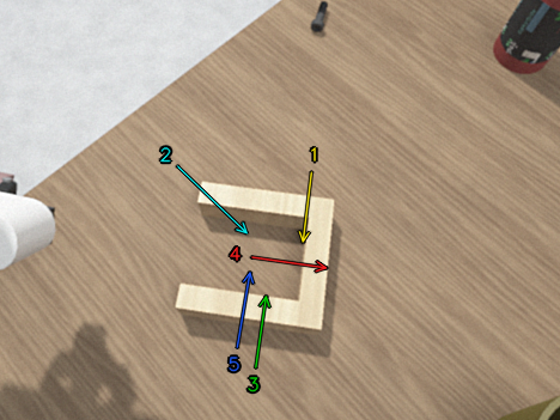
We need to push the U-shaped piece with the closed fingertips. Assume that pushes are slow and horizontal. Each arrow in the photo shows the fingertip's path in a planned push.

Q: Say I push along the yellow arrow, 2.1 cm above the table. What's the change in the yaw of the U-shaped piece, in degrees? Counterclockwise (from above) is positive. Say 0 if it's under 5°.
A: -11
